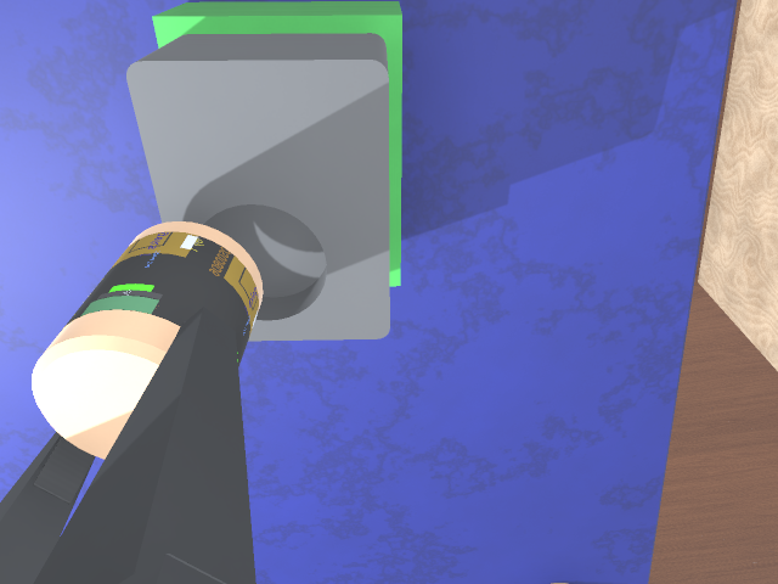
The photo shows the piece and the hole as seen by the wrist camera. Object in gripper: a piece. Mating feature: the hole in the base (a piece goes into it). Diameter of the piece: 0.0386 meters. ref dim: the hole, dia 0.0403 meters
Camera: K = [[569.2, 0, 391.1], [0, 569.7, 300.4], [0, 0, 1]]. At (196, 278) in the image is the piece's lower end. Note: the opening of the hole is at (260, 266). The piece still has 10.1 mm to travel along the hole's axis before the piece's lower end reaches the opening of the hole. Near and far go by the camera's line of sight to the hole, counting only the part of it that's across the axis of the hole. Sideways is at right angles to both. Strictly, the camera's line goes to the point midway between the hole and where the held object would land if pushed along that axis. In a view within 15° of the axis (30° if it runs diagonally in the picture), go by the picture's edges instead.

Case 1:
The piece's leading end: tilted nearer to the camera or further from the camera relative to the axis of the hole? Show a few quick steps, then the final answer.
Leading end at (196, 278)
50 mm back along its center line: (126, 406)
If it were straight, that would be at (133, 401)
The difference has a component of 7.1 px further from the camera
At about 3.3 px/mm, that's 7.1 / 3.3 = 2.2 mm
Its tail end leans asin(2.2 / 50) = 3° that way, so its leading end points nearer to the camera
=> Nearer
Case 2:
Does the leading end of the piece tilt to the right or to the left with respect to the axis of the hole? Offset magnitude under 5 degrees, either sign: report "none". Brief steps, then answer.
Leading end at (196, 278)
50 mm back along its center line: (126, 406)
If it were straight, that would be at (133, 401)
The difference has a component of 5.2 px to the left
At about 5.0 px/mm, that's 5.2 / 5.0 = 1.0 mm
Its tail end leans asin(1.0 / 50) = 1° that way, so its leading end points to the right
=> none
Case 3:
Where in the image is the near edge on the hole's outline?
(284, 211)
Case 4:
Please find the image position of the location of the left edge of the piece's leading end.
(135, 254)
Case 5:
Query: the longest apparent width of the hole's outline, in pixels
137 px
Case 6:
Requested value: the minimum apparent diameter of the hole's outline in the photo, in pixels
113 px
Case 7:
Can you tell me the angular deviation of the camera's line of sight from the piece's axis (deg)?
38 degrees
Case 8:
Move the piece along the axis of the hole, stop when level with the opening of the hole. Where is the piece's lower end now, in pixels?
(205, 261)
